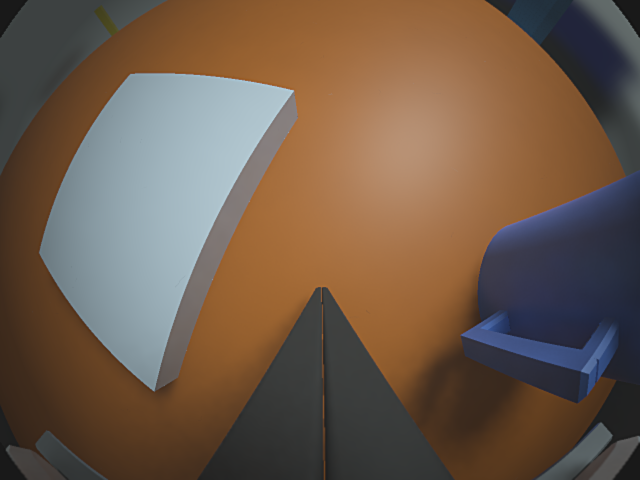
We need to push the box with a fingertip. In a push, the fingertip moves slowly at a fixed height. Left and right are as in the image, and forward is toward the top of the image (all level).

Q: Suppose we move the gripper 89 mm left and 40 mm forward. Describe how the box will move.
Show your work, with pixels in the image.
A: The push goes from (321, 290) to (167, 212).
In the image, it goes mostly left.
The center of mass is at (125, 189). Projected to the push's height, it's at (130, 192).
The push's line passes through the center of mass.
Pushing left, through the center of mass, slides it with almost no turn.
Answer: It slides along with almost no turn.

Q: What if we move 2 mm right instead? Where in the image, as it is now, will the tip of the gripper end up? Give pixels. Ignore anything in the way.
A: (325, 290)

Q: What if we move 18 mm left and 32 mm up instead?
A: (268, 293)

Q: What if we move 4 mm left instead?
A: (312, 290)

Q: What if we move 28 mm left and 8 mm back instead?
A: (262, 307)
